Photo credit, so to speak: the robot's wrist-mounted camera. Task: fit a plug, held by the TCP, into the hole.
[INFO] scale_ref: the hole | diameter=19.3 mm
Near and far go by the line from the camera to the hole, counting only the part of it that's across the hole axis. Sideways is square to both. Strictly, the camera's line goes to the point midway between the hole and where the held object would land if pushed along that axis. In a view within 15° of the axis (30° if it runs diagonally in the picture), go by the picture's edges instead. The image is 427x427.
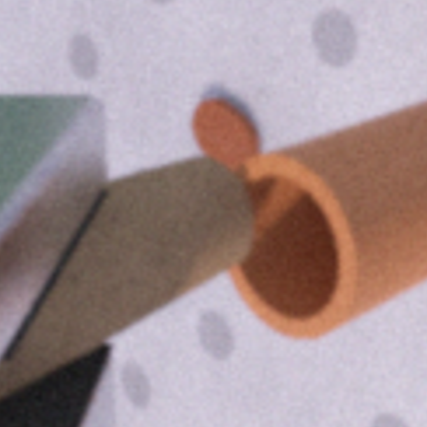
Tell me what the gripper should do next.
Swing the plug's rear end 2° toward the top of the picture and 3° further from the camera, pivoting on its leading end. Move the plug 7.8 mm toward the bottom of the picture and 9.7 mm nearer to the camera. Then push it straight in.
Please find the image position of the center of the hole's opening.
[283, 247]
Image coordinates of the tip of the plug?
[209, 212]
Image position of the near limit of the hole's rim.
[333, 229]
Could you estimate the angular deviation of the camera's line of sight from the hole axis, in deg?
48°
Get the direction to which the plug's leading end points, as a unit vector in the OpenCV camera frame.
[0.58, -0.14, 0.81]
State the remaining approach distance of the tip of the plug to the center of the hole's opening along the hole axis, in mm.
1.5 mm
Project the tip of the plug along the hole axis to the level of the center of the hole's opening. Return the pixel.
[217, 209]
